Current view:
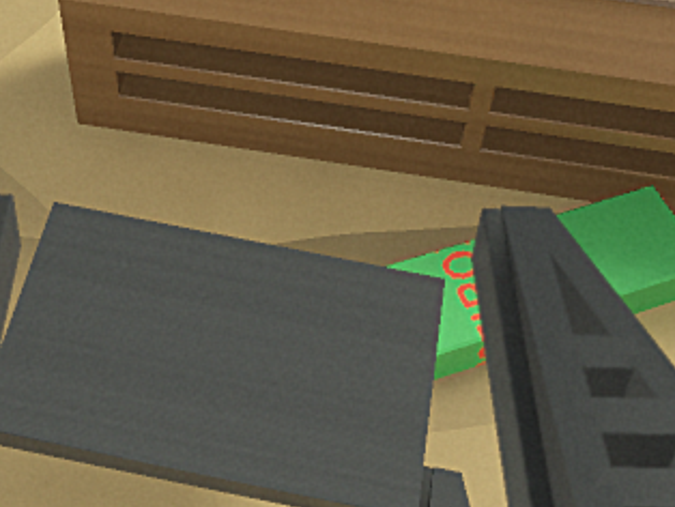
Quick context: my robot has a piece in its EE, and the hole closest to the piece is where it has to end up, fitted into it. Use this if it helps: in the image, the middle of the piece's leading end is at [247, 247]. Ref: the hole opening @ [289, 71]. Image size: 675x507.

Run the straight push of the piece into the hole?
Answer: No. Roll the piece 4° counterclockwise, as seen from its rear end. Then slide it straight in.
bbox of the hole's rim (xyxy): [111, 32, 474, 109]
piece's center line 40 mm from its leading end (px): [198, 450]
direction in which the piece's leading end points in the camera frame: [0.19, -0.78, 0.60]
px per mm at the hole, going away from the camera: 3.5
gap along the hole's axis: 43.6 mm
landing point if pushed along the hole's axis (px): [289, 71]
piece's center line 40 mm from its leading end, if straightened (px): [198, 450]
